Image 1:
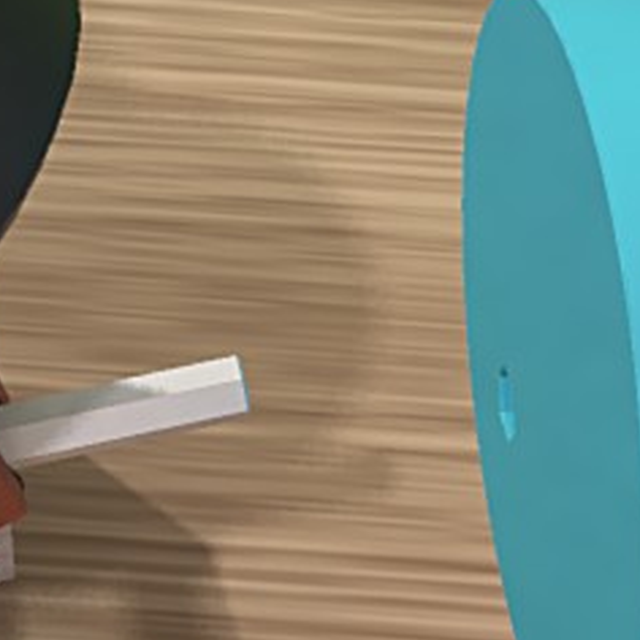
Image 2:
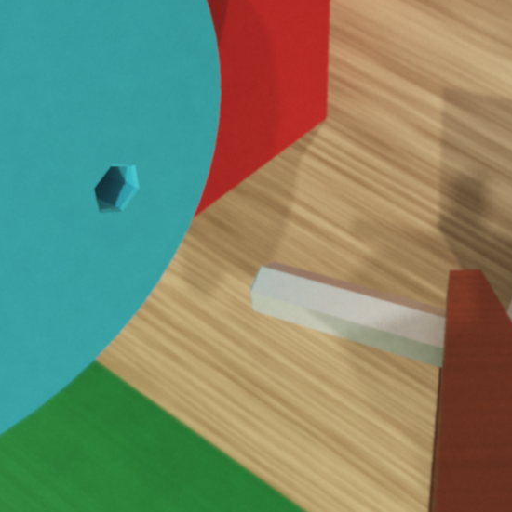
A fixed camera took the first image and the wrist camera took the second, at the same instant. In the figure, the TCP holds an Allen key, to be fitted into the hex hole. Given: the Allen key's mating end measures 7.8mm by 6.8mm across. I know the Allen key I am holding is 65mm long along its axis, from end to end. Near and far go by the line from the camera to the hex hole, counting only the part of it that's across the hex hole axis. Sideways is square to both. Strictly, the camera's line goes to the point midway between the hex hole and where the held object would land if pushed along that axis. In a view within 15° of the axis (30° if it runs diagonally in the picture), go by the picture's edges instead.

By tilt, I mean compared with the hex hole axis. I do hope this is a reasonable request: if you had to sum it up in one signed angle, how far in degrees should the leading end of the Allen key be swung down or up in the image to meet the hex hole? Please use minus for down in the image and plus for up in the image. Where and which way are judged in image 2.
+7°
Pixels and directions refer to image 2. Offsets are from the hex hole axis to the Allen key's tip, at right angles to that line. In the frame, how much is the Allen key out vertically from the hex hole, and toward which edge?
4.9 mm, toward the bottom edge
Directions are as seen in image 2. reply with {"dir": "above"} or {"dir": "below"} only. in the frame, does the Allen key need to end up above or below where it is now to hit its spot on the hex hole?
{"dir": "above"}
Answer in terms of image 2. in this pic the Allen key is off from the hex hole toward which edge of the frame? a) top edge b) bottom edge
b
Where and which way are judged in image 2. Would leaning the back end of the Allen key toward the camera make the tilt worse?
No
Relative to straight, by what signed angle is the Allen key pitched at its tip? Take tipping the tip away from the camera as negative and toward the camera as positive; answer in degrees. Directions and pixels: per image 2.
+2°
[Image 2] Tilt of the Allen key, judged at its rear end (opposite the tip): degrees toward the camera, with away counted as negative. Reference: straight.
-2°
